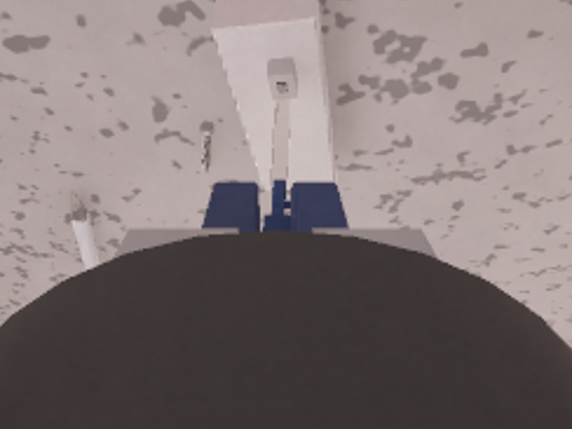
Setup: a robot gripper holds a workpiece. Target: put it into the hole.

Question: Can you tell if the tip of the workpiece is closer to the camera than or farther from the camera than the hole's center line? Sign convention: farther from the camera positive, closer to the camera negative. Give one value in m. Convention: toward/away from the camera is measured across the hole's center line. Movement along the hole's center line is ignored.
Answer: -0.0029
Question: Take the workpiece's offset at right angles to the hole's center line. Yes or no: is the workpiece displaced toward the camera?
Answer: Yes
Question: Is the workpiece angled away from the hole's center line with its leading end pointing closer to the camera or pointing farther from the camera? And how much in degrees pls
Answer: 1° farther
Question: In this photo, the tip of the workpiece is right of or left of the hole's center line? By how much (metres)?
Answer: 0.0002 m right
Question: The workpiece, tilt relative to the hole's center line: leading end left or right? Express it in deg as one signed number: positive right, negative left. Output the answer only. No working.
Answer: 0
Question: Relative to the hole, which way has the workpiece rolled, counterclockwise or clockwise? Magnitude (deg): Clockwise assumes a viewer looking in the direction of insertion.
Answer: Can't tell exactly from this view: somewhere between 50° clockwise and 1° clockwise. I'd look again from closer, or from another side.
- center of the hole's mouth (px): (282, 87)
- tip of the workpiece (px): (283, 90)
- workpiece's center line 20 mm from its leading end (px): (280, 150)
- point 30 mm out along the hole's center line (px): (278, 177)
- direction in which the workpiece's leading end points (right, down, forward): [0.04, -0.85, 0.53]
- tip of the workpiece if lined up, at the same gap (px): (282, 98)
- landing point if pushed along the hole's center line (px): (283, 79)
